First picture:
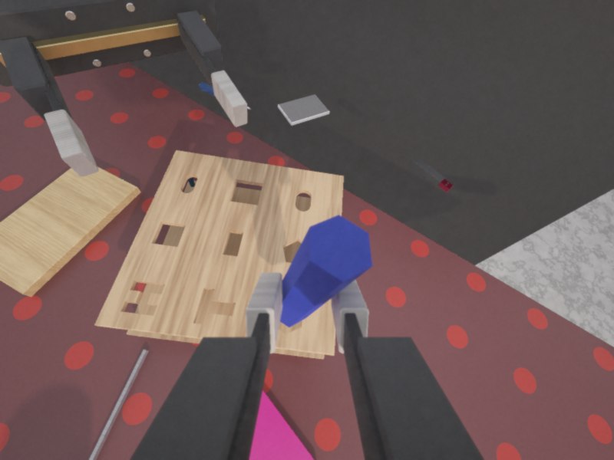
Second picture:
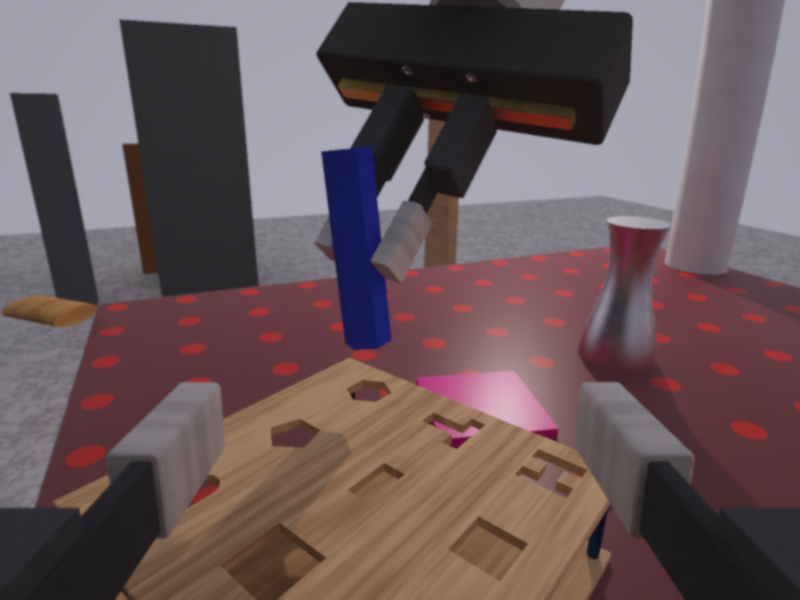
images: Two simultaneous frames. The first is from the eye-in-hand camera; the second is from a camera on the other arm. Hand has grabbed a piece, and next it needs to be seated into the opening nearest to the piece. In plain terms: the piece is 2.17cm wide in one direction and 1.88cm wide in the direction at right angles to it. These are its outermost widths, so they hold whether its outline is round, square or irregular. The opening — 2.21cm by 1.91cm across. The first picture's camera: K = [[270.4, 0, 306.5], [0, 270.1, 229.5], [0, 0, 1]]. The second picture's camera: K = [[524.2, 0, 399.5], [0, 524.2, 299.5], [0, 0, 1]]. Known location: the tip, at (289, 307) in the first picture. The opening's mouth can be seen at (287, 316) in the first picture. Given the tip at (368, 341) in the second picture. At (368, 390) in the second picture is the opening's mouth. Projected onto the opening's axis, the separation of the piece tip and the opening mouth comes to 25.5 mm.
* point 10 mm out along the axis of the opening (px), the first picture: (288, 313)
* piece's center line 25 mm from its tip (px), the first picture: (298, 296)
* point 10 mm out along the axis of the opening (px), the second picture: (368, 371)
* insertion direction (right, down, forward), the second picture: [-0.01, 0.94, 0.35]
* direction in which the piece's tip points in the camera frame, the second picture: [0.09, 0.96, 0.27]
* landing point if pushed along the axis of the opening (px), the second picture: (368, 390)
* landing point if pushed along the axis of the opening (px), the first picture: (287, 316)

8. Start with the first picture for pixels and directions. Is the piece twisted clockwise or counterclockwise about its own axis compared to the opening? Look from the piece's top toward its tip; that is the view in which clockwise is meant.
counterclockwise

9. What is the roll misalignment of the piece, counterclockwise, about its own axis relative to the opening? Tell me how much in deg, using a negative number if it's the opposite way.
6
